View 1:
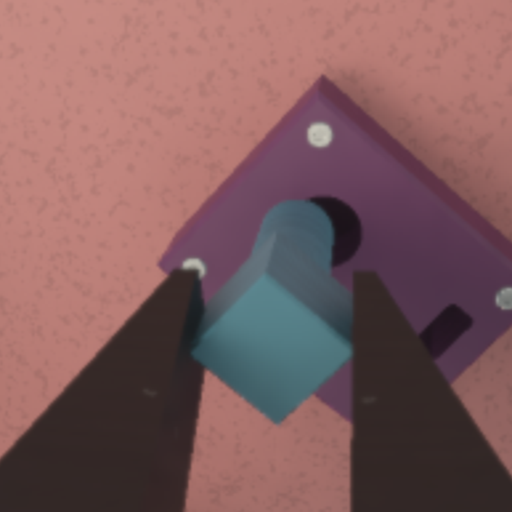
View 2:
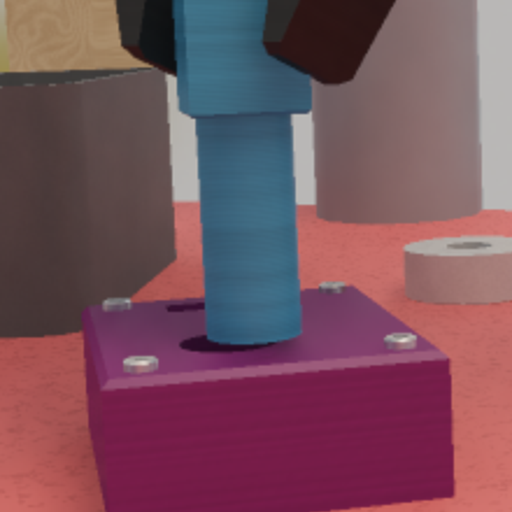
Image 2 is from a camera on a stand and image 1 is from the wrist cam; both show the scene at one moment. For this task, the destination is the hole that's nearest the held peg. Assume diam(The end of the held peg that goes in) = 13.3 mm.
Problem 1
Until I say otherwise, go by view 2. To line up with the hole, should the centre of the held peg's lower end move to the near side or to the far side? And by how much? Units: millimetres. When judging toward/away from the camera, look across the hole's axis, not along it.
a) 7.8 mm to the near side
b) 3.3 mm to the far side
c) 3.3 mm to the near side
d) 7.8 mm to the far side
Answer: b
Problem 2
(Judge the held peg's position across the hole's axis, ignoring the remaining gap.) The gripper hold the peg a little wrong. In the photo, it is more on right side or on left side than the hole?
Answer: Right side
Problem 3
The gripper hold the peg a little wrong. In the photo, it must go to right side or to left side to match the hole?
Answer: Left side
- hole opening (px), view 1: [323, 232]
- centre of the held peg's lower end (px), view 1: [296, 234]
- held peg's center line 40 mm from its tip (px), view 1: [277, 325]
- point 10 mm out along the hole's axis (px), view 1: [321, 251]
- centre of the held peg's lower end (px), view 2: [254, 334]
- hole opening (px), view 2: [229, 341]
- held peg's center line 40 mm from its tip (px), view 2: [240, 47]
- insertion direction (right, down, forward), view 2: [0.04, 0.99, 0.13]
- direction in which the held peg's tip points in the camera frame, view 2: [0.04, 0.99, 0.13]
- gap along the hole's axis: 1.5 mm
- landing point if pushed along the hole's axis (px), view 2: [255, 345]
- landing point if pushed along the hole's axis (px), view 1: [297, 231]
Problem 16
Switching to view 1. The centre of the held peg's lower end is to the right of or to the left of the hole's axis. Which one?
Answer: left
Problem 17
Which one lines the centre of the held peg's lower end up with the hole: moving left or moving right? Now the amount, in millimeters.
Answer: right, 4.8 mm
